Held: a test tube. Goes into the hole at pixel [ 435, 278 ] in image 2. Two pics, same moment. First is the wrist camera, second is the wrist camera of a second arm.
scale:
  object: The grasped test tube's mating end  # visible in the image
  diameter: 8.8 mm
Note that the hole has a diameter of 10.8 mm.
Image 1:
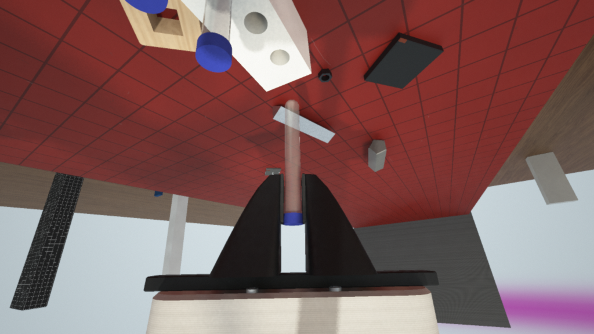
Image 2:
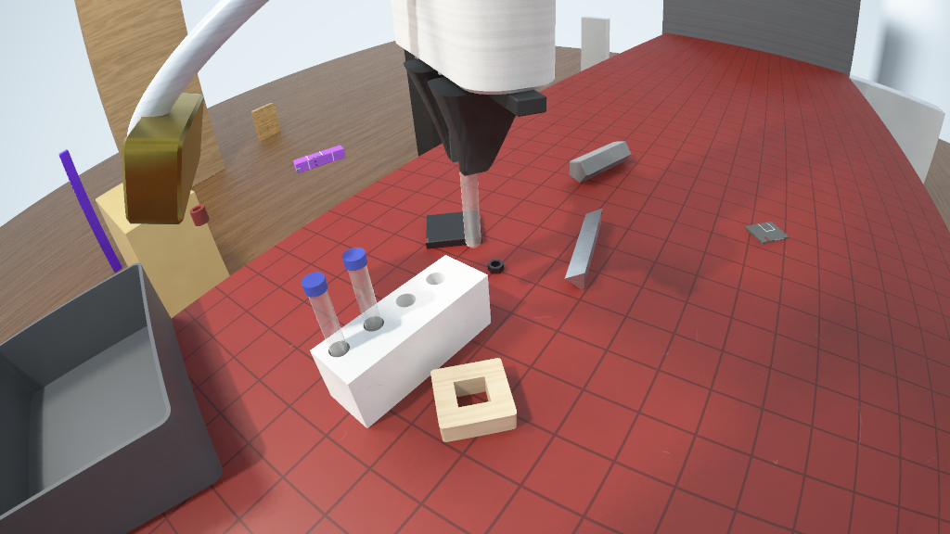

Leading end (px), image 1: (292, 101)
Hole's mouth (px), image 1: (279, 57)
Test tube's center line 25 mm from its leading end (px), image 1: (292, 136)
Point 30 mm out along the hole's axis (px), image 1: (282, 103)
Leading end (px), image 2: (473, 246)
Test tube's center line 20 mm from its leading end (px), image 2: (471, 216)
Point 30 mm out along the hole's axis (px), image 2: (428, 232)
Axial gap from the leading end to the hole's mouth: 9.3 mm
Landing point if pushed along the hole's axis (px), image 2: (474, 259)
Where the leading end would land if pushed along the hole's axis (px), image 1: (291, 89)

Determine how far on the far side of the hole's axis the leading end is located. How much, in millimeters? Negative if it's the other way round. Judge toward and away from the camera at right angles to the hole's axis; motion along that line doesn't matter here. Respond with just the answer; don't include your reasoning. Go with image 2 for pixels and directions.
12.7

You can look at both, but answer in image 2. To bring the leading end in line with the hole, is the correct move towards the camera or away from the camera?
Towards

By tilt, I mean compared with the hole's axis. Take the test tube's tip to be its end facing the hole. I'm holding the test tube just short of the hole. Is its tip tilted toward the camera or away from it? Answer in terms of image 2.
Away from the camera.

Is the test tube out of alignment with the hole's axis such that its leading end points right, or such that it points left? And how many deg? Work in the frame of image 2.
1° left

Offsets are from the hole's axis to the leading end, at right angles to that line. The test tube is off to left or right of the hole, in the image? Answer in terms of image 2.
Right

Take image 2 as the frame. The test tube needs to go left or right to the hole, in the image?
Left

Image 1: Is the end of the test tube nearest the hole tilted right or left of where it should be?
right

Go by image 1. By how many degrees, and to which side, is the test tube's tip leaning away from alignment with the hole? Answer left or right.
3 degrees, right
